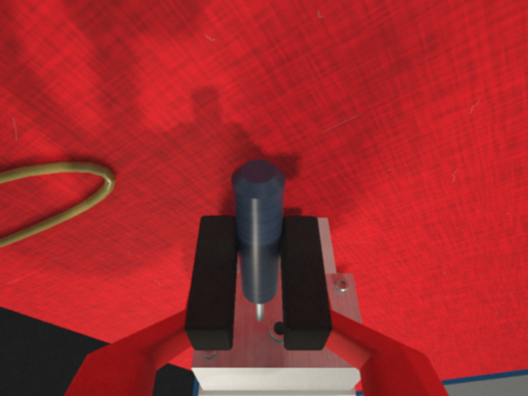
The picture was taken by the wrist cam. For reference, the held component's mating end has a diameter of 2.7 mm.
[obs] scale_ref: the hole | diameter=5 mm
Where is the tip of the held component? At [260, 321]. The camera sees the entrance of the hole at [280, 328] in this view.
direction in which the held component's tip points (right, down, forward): [0.00, 0.66, 0.75]
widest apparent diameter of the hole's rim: 14 px
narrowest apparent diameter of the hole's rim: 14 px
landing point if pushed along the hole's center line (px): [260, 324]
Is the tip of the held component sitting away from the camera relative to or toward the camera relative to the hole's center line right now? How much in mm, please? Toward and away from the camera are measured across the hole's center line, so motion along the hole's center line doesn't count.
away, 0.7 mm
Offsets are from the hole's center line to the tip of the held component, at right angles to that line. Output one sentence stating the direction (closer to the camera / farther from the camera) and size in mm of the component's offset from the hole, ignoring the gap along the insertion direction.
The component is 0.7 mm farther from the camera.
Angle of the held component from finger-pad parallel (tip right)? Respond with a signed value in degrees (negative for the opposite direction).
1
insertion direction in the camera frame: [-0.01, 0.66, 0.75]
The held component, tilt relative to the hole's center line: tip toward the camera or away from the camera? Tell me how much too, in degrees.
0 degrees
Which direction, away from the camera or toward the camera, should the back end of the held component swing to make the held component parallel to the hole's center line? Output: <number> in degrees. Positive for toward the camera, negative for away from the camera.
0
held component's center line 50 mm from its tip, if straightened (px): [260, 243]
